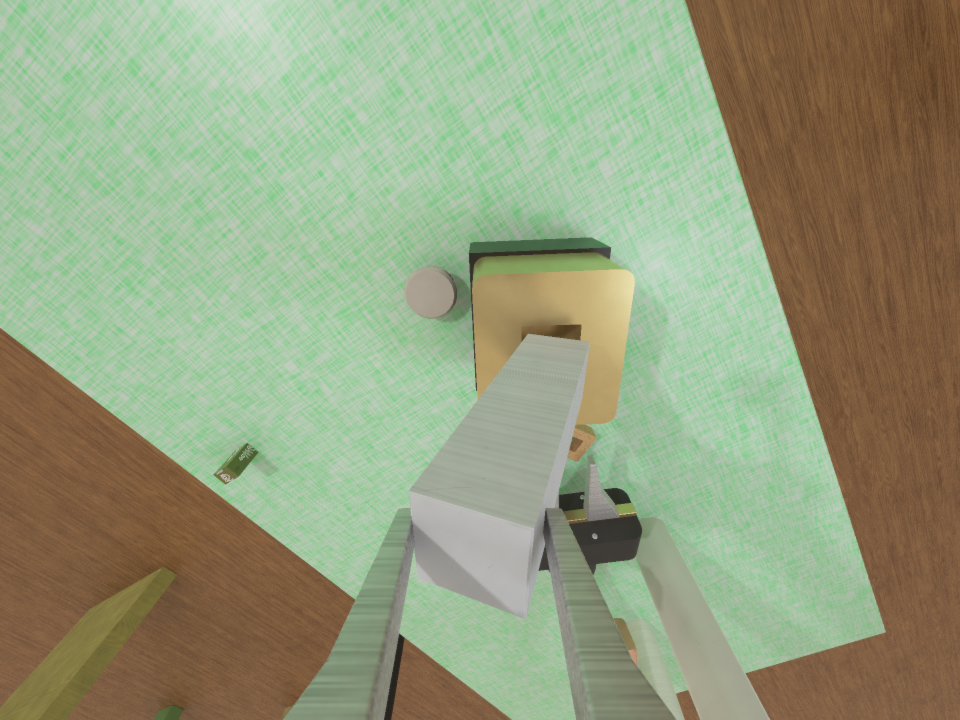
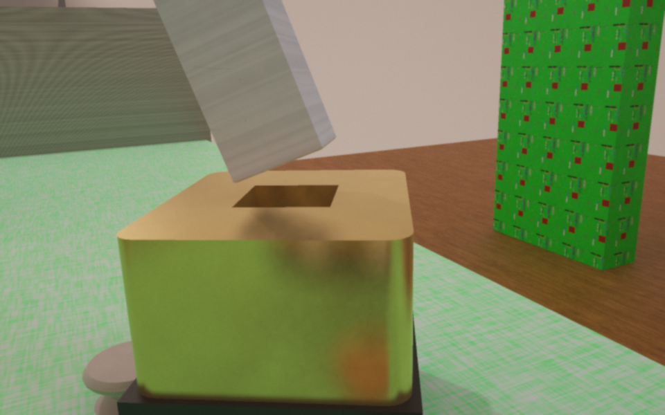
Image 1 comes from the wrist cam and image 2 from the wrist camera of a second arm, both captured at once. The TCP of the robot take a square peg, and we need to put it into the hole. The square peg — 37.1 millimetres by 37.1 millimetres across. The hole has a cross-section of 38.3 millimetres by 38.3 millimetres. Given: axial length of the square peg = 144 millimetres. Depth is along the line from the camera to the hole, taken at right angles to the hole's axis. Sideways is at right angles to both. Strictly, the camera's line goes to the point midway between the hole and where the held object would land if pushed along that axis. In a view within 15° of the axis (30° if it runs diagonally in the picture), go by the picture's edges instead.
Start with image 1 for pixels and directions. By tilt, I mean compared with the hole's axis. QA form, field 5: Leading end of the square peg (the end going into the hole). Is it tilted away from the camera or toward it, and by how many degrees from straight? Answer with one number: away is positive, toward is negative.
10.5°

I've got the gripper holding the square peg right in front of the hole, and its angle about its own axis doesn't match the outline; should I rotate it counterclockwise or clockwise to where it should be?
Rotate it 2.3° counterclockwise.

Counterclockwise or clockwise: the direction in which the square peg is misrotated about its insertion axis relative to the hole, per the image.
clockwise

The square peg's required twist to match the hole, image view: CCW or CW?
CCW

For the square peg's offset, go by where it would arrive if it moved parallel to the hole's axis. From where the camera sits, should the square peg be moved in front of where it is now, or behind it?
in front

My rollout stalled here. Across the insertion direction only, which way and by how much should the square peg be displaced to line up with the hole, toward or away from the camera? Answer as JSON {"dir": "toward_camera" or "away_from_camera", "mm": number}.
{"dir": "toward_camera", "mm": 1.7}

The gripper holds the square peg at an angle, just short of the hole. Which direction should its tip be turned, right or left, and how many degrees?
Left, 18.1 degrees

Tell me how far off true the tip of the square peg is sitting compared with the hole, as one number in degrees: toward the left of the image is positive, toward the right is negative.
-18.1°

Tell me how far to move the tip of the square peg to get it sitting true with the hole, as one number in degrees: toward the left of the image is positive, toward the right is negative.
18.1°
